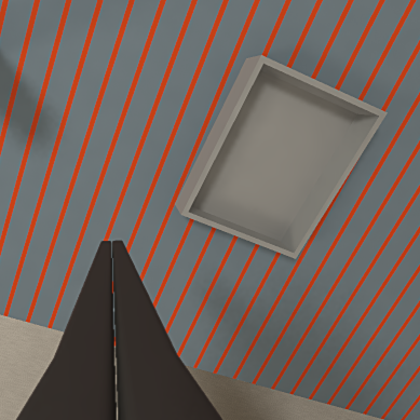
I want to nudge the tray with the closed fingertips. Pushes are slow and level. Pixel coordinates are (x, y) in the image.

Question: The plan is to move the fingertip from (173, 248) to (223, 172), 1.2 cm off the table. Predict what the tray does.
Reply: It slides, and turns clockwise by about 15° (seen from above).
